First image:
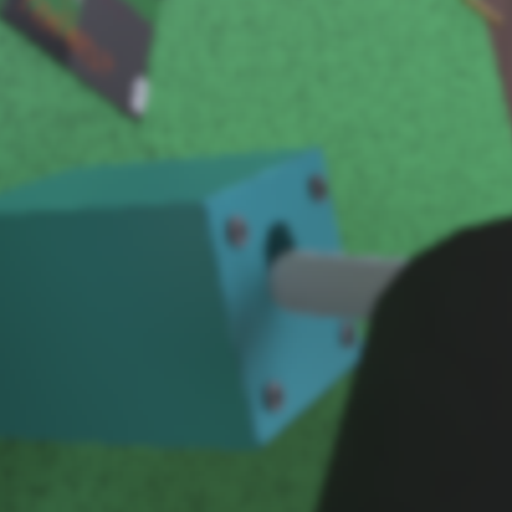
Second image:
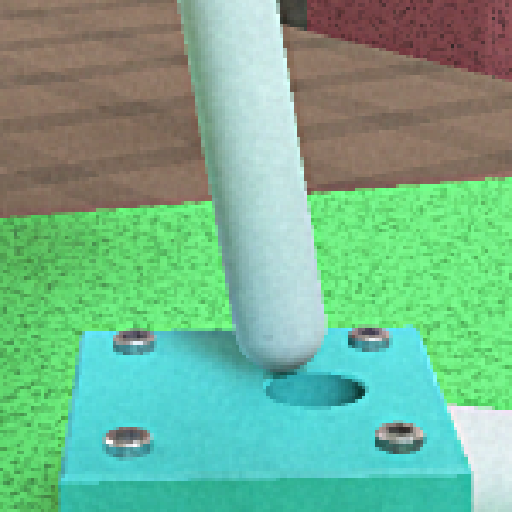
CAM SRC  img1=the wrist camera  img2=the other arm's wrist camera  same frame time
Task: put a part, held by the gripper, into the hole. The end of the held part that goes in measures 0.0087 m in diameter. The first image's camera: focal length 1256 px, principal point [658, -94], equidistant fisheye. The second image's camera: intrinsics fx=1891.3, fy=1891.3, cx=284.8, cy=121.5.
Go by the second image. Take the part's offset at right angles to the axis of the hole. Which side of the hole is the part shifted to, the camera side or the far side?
The far side, 4.8 mm.

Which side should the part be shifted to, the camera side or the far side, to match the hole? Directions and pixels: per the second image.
The camera side, 4.8 mm.
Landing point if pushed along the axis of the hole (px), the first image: [269, 280]
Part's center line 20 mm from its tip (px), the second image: [254, 167]
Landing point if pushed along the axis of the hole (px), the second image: [286, 369]
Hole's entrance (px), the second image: [315, 388]
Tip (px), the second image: [286, 366]

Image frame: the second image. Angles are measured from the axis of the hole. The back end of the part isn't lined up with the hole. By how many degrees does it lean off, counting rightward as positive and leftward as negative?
-9°

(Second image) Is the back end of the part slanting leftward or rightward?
It slants leftward.
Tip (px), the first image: [271, 280]
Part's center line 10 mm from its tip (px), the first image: [339, 286]
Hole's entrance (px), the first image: [281, 253]

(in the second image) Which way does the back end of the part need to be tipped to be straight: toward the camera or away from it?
The back end needs to be tipped away from the camera.
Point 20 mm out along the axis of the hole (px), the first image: [413, 245]
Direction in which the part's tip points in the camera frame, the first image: [-1.00, 0.00, 0.10]

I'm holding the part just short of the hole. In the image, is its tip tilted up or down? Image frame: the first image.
Up

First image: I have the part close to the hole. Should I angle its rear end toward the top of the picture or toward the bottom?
Top

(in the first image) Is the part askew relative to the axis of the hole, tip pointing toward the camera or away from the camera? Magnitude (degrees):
6 deg toward

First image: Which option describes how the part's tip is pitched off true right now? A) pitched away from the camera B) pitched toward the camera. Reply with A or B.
B
